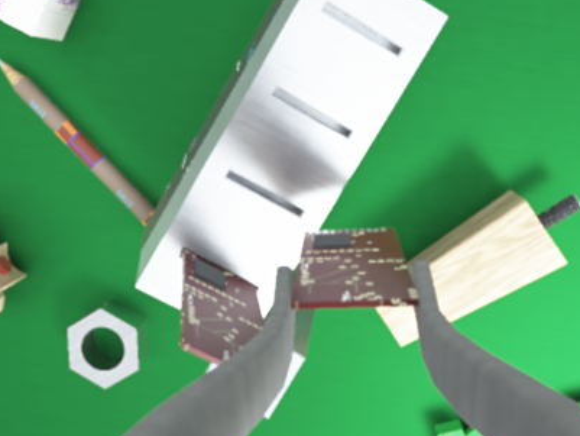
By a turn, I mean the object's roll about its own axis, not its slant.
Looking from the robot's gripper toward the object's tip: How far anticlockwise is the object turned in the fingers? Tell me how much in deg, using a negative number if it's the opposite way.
0

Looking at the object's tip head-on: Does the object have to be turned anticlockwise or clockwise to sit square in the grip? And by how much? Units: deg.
0°
